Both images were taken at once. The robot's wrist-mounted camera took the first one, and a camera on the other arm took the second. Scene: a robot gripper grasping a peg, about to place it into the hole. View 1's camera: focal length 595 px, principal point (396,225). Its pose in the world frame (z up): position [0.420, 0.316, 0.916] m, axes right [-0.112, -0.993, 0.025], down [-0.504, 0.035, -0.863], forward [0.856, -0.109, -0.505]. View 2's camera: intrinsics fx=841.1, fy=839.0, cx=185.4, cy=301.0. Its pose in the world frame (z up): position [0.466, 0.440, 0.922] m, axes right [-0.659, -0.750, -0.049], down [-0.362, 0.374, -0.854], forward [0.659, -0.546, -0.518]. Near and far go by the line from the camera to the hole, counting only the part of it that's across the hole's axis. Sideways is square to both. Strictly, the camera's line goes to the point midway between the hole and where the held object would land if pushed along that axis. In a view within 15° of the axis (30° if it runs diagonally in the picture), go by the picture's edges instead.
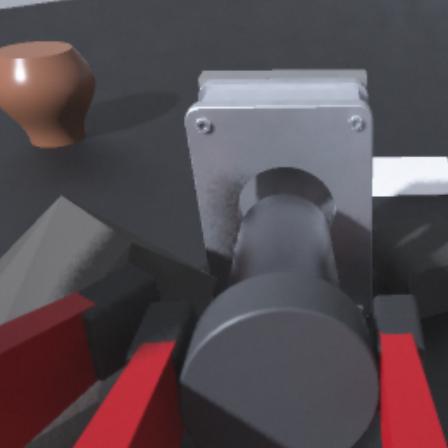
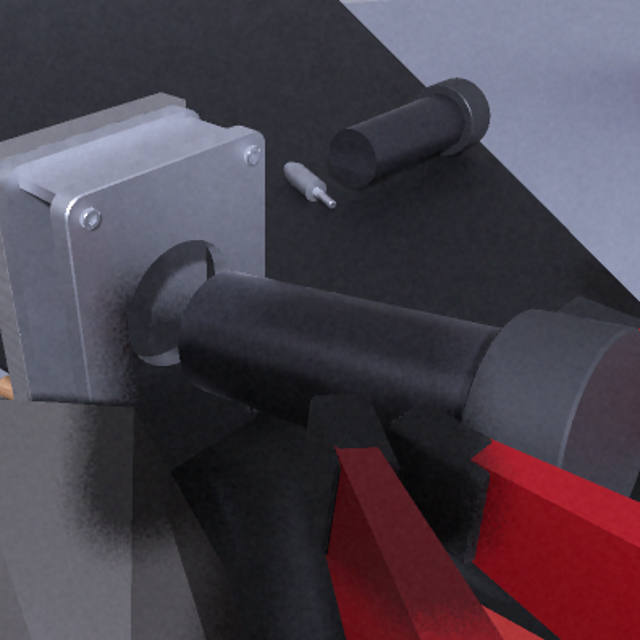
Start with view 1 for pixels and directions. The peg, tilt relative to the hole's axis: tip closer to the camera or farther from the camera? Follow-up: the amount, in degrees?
11° farther
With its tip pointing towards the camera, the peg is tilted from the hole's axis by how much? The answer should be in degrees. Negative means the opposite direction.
-11
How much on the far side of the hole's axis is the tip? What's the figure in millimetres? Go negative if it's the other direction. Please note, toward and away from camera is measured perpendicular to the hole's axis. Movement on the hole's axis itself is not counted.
1.2
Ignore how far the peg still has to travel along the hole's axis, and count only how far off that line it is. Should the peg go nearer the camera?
Yes
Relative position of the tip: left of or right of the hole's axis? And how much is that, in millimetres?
0.2 mm right
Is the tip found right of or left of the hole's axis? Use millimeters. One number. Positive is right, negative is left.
0.2
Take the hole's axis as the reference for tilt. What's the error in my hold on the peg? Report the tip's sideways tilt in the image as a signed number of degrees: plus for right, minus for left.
-2°
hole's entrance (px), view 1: (286,210)
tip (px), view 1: (285,236)
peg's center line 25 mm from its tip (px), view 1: (284,267)
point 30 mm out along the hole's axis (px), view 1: (282,259)
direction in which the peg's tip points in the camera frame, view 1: [-0.17, -0.34, 0.93]
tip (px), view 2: (223,332)
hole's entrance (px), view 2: (181,304)
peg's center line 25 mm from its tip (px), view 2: (309,356)
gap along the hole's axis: 14.6 mm
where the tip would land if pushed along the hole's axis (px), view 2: (181,308)
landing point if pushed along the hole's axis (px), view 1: (287,213)
